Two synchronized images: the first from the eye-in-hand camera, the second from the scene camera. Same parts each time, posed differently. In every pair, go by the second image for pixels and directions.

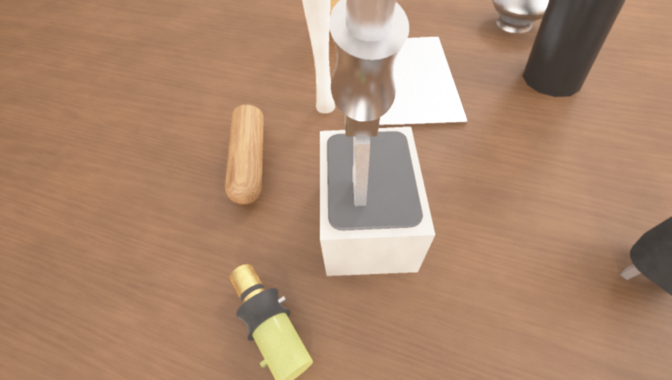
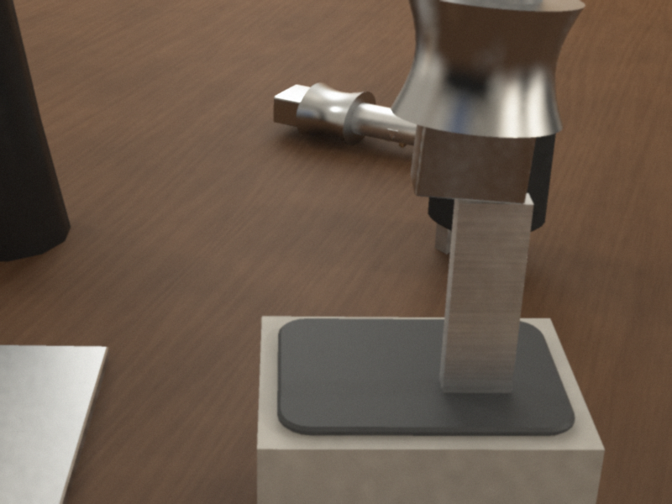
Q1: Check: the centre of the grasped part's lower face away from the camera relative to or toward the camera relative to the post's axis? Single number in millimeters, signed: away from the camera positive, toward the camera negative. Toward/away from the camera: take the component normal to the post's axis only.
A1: -1.2
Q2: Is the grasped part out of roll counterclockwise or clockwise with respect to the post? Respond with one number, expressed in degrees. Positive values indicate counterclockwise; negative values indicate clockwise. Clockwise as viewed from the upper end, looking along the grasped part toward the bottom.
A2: -2
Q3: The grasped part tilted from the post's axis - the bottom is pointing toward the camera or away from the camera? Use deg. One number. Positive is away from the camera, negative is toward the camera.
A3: -3
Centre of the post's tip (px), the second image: x=494, y=198
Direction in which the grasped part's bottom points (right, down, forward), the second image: [-0.09, 0.91, 0.40]

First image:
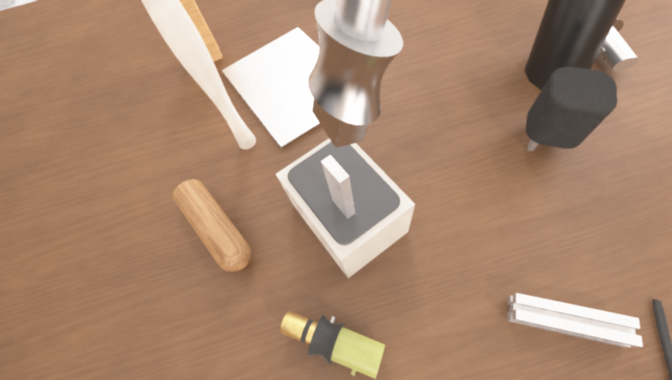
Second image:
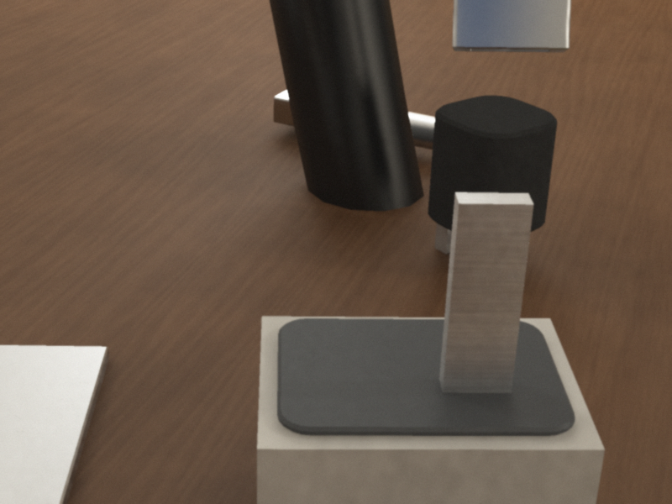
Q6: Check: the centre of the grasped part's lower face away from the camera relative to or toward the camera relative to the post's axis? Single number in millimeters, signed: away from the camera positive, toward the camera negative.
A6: 4.8
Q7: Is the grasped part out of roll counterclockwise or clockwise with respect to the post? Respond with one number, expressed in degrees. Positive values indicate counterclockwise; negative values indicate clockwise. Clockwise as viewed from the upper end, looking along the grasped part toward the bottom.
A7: -10
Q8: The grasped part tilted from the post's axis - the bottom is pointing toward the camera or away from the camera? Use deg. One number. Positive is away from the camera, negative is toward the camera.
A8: -19
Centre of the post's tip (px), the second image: x=494, y=198
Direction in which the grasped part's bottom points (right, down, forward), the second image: [-0.02, 0.99, 0.12]
